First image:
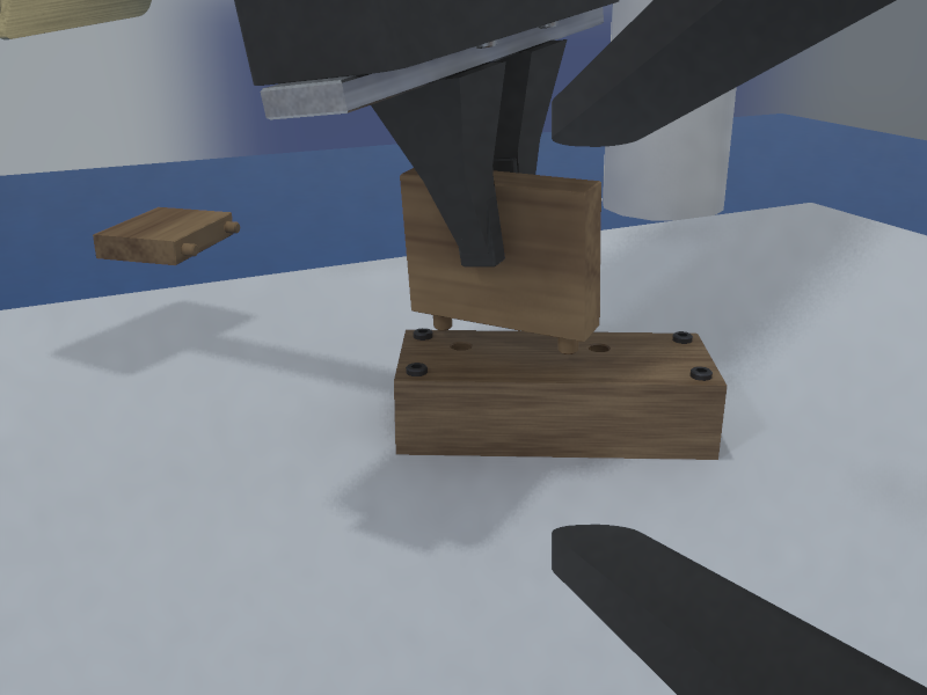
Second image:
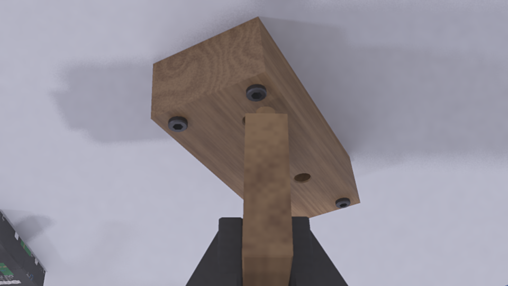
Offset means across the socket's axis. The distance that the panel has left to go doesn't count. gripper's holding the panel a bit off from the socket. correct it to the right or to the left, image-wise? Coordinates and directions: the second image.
to the right
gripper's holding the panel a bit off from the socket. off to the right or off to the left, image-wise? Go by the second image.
to the left
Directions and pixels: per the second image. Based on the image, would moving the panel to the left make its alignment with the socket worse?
Yes
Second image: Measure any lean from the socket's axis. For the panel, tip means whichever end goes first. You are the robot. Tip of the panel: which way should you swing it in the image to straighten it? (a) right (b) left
b
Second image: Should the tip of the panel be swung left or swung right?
It should be swung left.
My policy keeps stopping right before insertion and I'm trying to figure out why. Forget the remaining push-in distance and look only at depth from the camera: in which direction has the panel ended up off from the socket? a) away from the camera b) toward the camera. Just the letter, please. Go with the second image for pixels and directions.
b
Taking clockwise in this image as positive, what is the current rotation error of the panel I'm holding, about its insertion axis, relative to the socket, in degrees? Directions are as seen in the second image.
+27.1°
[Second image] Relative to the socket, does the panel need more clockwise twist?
No.
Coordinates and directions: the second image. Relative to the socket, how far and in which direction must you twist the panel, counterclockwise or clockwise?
Twist it 27.1° counterclockwise.
